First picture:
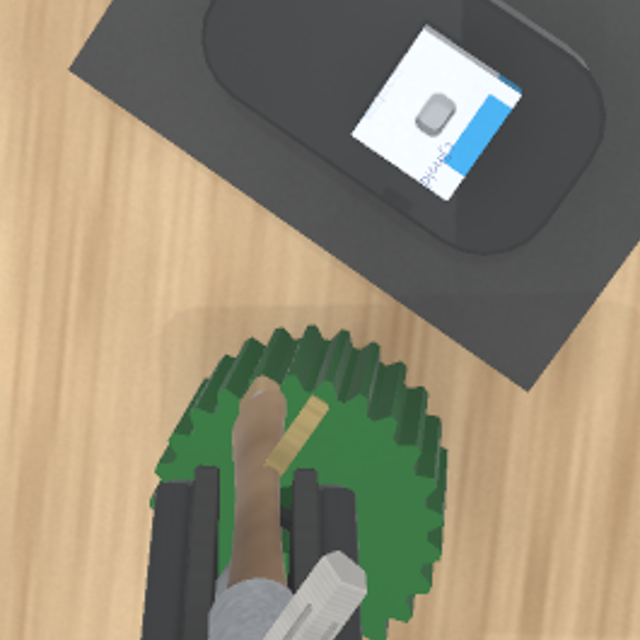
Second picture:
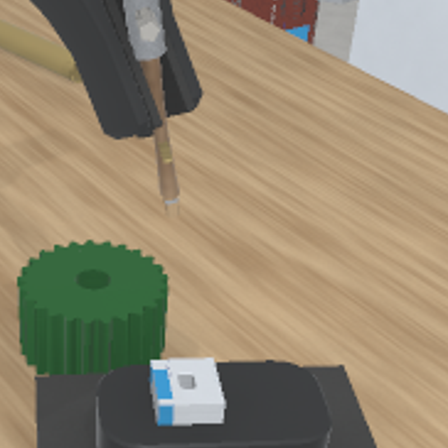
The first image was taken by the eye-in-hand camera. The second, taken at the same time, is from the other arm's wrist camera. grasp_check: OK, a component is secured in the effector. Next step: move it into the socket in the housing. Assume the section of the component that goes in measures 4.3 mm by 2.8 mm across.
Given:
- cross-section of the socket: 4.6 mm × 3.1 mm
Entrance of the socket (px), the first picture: [435, 115]
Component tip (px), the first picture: [259, 396]
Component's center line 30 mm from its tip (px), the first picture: [254, 584]
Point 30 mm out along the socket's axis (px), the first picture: [422, 169]
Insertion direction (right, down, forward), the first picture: [0.17, -0.07, 0.98]
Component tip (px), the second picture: [172, 212]
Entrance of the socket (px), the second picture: [187, 381]
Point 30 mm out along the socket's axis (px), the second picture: [198, 251]
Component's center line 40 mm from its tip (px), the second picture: [144, 24]
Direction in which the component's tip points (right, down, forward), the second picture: [0.17, 0.76, 0.63]
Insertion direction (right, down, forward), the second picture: [-0.02, 0.77, 0.63]
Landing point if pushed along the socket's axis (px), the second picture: [166, 296]
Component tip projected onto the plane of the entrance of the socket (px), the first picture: [290, 328]

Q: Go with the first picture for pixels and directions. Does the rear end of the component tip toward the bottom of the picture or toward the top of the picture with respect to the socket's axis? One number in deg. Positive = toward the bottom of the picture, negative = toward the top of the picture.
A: 6

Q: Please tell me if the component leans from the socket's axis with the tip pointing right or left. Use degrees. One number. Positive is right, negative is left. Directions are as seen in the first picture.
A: -9

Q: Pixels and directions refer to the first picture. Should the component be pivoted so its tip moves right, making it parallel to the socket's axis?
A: Yes

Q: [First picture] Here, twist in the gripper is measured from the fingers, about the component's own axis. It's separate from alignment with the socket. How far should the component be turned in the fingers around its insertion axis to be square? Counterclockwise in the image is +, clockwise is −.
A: 31°

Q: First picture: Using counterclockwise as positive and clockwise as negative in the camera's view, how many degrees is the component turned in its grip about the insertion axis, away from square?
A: -31°

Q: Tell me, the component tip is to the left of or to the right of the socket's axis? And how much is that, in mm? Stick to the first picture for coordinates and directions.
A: Left, 16.1 mm

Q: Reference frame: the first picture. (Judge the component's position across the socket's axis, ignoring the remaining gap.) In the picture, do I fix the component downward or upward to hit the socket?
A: Fix it upward in the picture.

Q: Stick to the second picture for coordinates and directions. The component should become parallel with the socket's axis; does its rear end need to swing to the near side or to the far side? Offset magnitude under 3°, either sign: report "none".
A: none

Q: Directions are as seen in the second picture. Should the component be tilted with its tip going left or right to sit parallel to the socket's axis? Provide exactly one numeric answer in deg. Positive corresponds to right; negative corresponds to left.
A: -11

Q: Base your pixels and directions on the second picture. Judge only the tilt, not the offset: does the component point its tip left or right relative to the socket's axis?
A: Right
